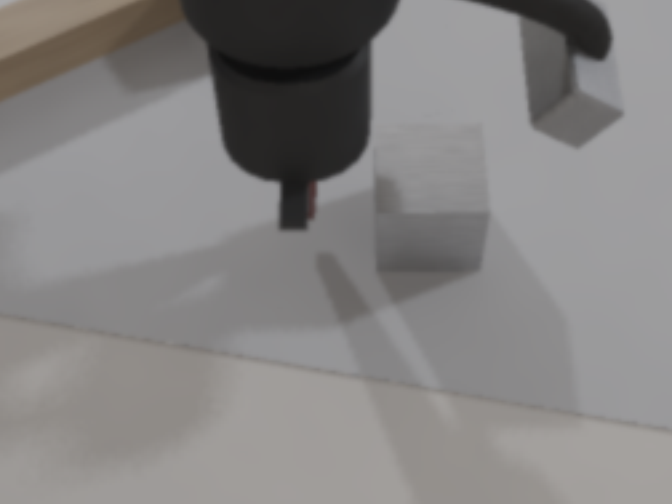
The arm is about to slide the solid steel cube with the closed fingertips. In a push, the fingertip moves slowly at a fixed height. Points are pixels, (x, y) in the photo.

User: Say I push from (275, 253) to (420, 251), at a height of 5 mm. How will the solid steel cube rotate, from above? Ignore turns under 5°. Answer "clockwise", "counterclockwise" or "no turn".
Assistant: counterclockwise
